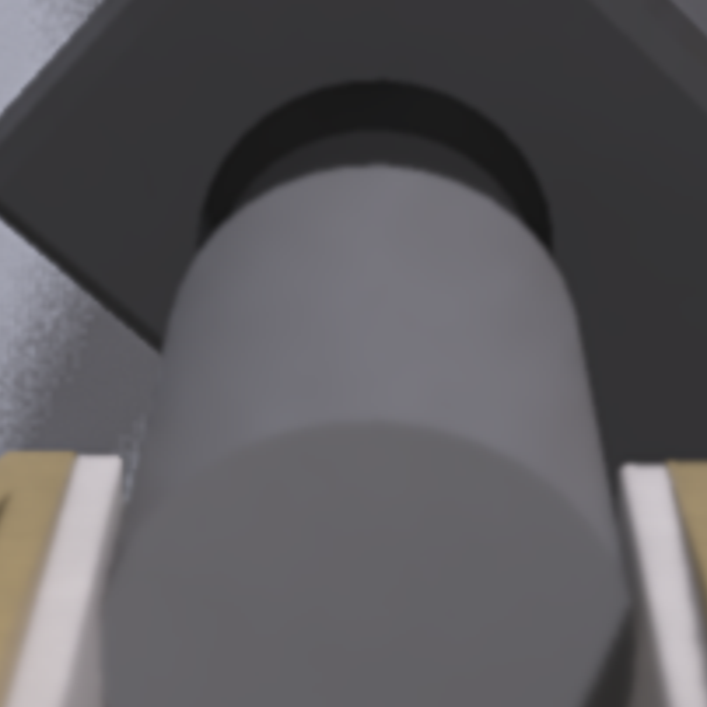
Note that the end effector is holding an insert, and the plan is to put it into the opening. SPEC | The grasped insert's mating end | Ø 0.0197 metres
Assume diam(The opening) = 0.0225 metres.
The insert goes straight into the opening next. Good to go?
Yes. It's lined up and straight, so guide it straight in.

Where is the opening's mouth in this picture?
[375, 252]

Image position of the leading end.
[374, 281]

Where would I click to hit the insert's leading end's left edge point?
[221, 279]

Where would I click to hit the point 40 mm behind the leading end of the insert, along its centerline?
[368, 605]

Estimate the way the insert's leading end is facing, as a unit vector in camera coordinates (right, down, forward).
[0.02, -0.42, 0.91]

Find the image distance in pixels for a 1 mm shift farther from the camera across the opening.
14.9

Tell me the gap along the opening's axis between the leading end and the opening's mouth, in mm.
5.0 mm

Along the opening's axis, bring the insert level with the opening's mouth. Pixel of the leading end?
[375, 252]

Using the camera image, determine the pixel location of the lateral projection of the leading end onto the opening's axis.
[374, 281]

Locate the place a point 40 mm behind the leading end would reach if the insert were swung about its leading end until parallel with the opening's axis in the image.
[368, 605]

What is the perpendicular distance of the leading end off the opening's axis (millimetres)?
0.0 mm
